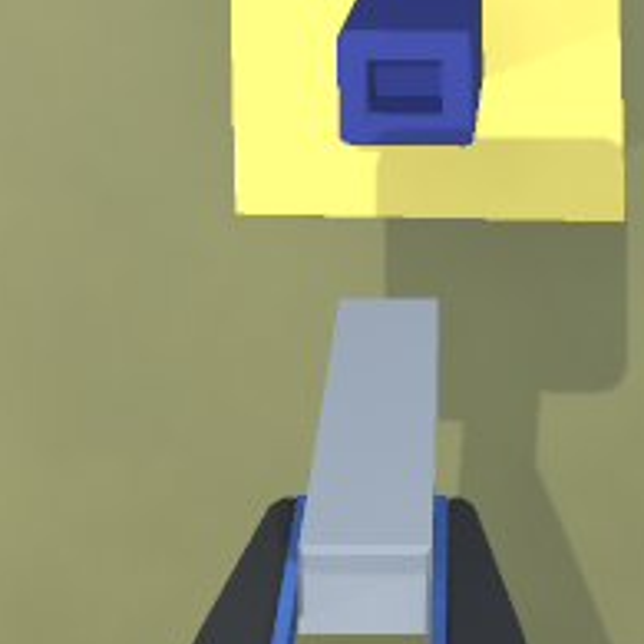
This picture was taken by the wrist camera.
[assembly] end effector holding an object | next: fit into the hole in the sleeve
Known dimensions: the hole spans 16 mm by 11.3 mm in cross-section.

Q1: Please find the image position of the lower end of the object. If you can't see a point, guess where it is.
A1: [389, 328]
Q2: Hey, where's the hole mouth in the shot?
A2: [404, 88]
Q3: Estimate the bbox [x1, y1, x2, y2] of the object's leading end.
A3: [344, 299, 434, 357]
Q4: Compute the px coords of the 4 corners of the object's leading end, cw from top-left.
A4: [344, 299], [434, 299], [434, 357], [344, 357]
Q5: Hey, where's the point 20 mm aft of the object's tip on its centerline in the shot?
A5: [380, 427]
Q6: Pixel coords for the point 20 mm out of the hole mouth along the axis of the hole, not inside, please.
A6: [391, 131]
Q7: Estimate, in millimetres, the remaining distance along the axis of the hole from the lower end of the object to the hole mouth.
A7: 79.7 mm
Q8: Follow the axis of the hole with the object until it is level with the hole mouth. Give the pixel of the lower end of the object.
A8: [442, 95]
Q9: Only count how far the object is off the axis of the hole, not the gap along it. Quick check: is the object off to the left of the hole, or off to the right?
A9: It's off to the right.
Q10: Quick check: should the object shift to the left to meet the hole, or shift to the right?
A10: It should shift to the left.
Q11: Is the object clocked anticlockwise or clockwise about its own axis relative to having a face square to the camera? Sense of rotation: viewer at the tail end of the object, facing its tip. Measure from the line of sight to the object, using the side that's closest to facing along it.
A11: anticlockwise
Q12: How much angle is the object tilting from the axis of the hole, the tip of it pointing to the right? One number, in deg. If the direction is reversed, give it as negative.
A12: -4.9
